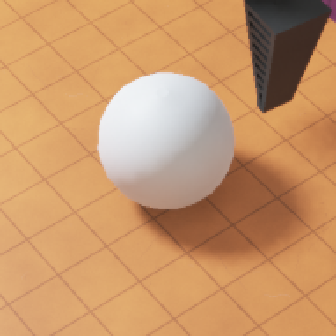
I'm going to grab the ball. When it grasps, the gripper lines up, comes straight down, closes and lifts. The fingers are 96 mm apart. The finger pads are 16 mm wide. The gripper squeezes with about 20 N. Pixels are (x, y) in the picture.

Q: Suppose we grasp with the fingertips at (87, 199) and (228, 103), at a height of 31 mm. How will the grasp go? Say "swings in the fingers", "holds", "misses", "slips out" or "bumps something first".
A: holds
